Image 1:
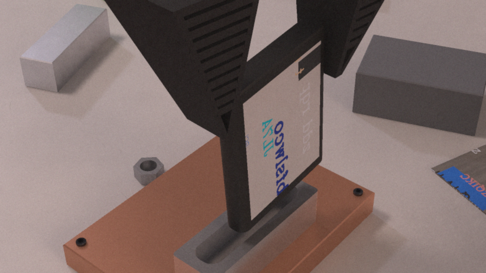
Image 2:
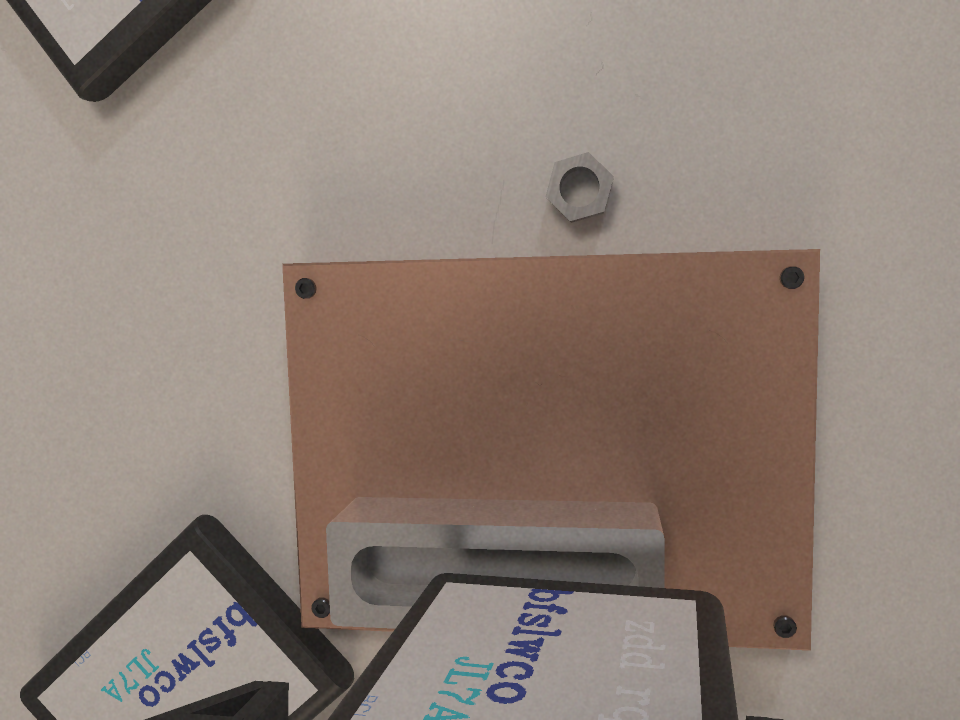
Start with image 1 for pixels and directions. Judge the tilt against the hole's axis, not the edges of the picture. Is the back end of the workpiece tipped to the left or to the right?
left
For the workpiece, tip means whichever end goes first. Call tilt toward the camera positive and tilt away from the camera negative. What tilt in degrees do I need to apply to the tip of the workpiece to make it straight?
+5°
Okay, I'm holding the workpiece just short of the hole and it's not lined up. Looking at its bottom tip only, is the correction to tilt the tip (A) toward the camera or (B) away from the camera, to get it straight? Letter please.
A
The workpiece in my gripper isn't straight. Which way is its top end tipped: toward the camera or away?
Toward the camera.
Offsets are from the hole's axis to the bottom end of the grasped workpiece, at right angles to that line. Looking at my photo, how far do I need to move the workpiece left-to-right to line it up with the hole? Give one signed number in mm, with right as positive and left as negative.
-11.3 mm
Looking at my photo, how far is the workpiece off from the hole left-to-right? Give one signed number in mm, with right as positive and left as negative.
+11.3 mm
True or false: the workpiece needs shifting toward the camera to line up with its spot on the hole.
True
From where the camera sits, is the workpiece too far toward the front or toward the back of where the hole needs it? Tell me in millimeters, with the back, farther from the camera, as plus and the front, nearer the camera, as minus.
+11.2 mm
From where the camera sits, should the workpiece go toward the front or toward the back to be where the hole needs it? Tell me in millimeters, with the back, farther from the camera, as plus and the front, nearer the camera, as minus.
-11.2 mm
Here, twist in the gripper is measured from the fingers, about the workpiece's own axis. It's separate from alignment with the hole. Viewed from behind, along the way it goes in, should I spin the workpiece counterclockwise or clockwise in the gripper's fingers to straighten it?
clockwise
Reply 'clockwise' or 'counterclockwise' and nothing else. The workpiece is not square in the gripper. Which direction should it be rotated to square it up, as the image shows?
clockwise
